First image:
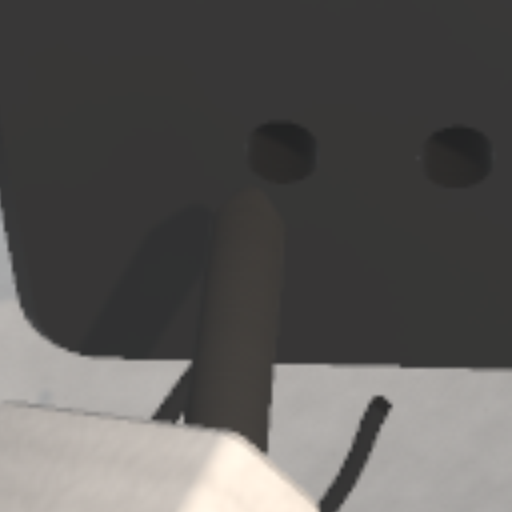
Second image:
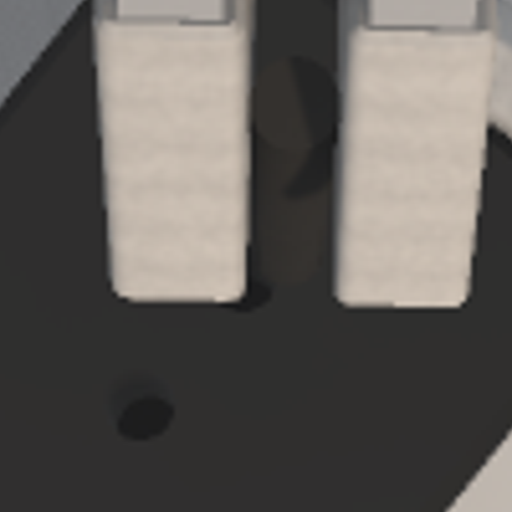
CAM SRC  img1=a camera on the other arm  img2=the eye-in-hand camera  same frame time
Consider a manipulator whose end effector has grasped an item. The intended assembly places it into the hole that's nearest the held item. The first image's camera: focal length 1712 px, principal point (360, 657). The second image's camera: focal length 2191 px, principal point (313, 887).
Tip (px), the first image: (250, 200)
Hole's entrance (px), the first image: (281, 152)
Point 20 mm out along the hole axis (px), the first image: (266, 363)
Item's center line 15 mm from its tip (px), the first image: (232, 369)
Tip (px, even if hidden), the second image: (287, 258)
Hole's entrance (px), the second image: (242, 275)
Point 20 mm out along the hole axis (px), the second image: (237, 208)
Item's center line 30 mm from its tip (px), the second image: (293, 132)
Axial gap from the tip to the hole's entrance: 8.4 mm
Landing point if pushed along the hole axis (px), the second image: (287, 284)
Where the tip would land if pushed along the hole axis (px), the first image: (257, 116)
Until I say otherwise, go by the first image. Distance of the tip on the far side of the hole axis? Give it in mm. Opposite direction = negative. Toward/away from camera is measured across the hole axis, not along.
-2.8
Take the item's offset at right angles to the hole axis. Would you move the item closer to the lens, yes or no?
No
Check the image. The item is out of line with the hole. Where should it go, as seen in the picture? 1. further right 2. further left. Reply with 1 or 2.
1
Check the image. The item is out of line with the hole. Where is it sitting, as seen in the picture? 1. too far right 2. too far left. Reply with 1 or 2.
2
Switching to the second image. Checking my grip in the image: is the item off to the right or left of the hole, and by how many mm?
Right, 3.3 mm
